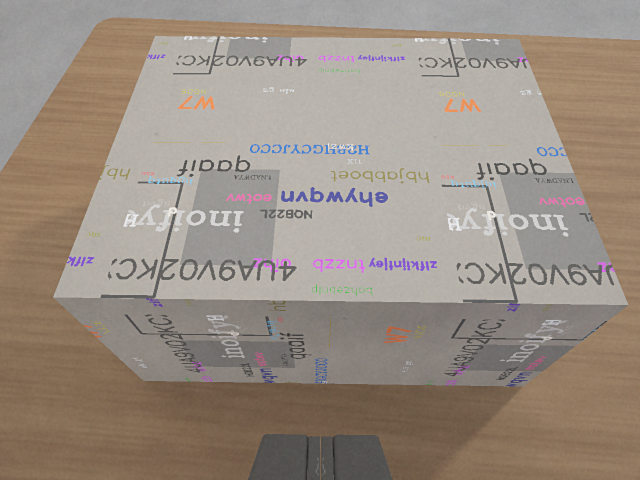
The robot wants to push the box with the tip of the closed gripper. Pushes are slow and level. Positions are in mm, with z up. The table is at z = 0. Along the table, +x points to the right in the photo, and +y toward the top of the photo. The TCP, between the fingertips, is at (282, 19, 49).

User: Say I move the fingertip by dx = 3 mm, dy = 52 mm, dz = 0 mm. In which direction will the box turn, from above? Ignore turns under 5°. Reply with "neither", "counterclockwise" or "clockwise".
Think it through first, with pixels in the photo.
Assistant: The push goes from (320, 467) to (333, 241).
In the photo, it goes mostly up.
The center of mass is at (334, 207). Projected to the push's height, it's at (336, 164).
The push's line passes through the center of mass.
Pushing up, through the center of mass, slides it with almost no turn.
Answer: neither
